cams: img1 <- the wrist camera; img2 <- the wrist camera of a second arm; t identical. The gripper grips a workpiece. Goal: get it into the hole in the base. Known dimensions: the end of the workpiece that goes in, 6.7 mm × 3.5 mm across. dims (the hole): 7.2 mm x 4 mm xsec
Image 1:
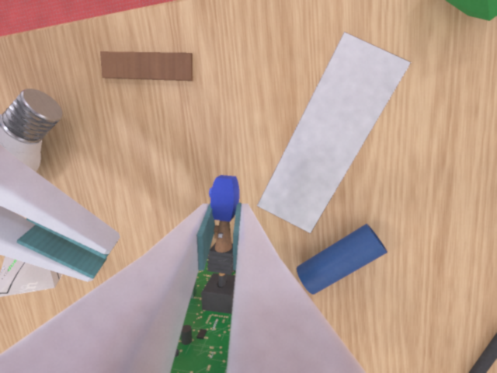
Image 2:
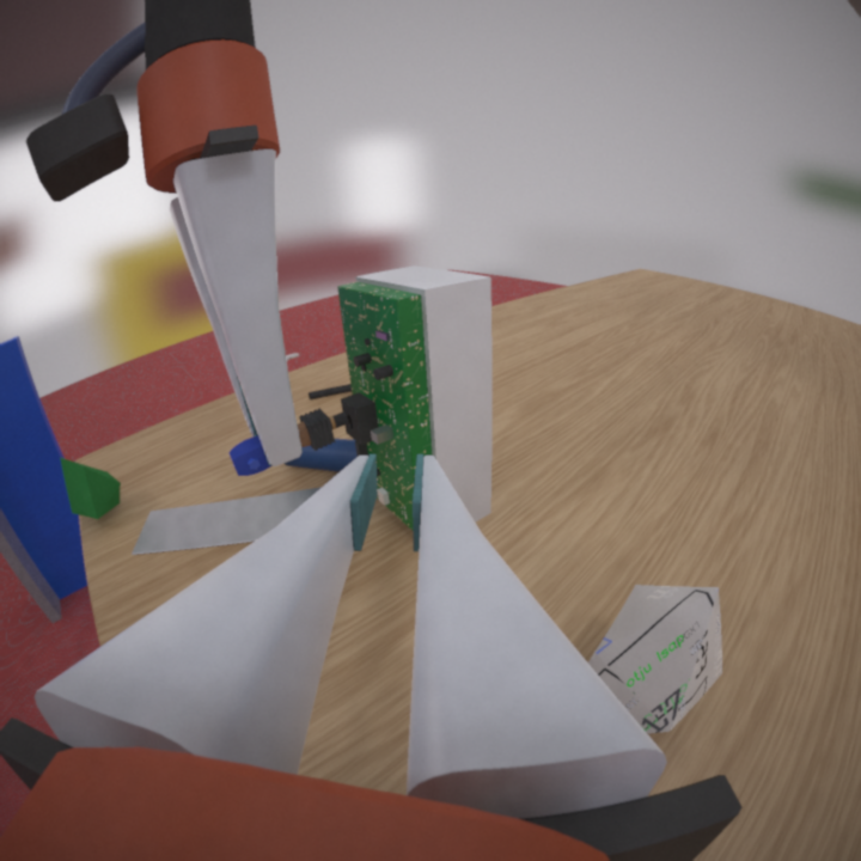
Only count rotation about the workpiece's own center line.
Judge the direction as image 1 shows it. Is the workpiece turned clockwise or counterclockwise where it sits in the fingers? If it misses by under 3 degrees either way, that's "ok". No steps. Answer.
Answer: clockwise
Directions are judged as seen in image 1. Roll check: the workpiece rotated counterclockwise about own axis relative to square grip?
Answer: no
